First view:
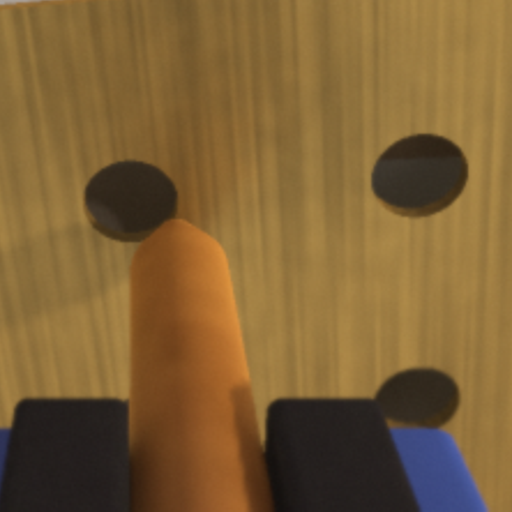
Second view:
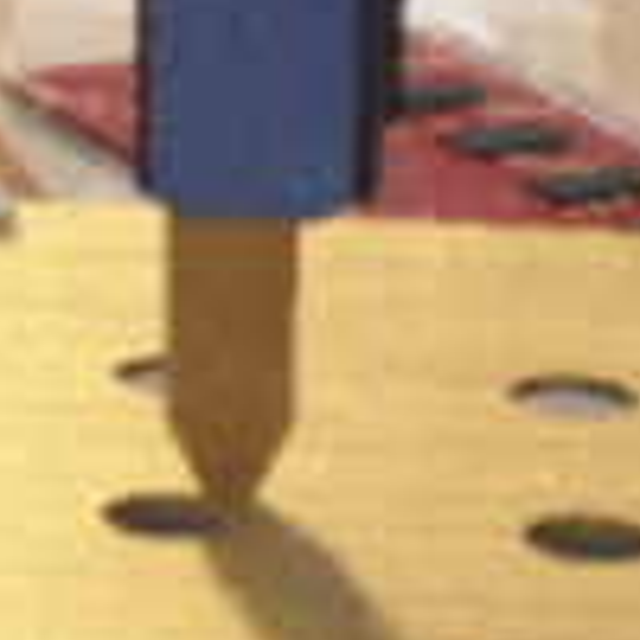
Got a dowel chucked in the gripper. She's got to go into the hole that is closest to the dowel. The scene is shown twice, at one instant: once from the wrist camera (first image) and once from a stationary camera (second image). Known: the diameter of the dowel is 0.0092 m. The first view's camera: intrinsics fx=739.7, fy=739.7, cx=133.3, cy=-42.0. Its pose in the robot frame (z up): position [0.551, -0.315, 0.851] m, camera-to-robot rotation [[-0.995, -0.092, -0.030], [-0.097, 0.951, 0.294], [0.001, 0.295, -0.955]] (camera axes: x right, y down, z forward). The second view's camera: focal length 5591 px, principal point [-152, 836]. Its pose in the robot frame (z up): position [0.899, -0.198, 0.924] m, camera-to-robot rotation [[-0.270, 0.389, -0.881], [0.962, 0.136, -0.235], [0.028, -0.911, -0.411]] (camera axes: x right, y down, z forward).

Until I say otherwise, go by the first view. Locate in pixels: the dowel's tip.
[176, 234]
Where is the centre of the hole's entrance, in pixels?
[130, 202]
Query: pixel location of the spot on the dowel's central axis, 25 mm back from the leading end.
[196, 456]
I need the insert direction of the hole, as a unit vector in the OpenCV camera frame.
[0.00, -0.30, 0.96]
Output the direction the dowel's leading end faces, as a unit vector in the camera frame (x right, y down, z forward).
[0.00, -0.25, 0.97]
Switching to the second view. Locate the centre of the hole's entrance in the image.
[169, 516]
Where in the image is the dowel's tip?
[229, 494]
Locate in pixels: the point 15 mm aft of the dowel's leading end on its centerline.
[231, 287]
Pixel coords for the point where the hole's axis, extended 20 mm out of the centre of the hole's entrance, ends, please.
[184, 237]
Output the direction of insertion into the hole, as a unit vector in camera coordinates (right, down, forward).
[-0.03, 0.91, 0.41]
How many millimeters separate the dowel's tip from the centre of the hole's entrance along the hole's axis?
0 mm
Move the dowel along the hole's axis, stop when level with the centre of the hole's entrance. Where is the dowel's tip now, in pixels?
[229, 497]
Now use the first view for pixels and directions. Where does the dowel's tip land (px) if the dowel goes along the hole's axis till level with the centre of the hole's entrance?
[175, 232]
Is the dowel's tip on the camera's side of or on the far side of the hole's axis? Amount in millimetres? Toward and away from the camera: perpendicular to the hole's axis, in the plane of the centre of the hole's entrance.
Far side, 4 mm
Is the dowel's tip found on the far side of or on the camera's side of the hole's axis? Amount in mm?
Far side, 4 mm
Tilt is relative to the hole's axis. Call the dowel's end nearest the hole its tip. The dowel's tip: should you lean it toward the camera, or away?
toward
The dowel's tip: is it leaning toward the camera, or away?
away
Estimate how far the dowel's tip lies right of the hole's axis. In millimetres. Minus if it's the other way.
4
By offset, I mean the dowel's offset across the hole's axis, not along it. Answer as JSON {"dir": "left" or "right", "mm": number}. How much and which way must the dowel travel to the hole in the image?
{"dir": "left", "mm": 4}
